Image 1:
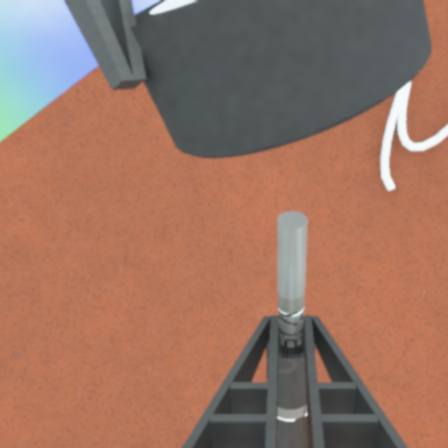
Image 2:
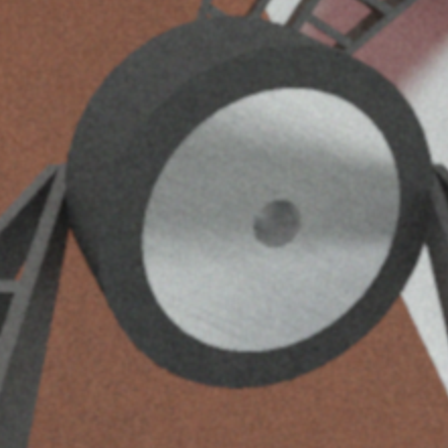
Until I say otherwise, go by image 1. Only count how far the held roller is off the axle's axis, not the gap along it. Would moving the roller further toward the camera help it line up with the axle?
No

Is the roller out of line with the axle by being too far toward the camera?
Yes

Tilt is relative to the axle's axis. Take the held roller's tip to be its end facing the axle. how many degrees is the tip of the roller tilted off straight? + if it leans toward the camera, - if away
+5°

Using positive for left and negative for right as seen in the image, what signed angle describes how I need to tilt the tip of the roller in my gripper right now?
20°

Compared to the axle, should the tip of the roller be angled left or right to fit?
Left.
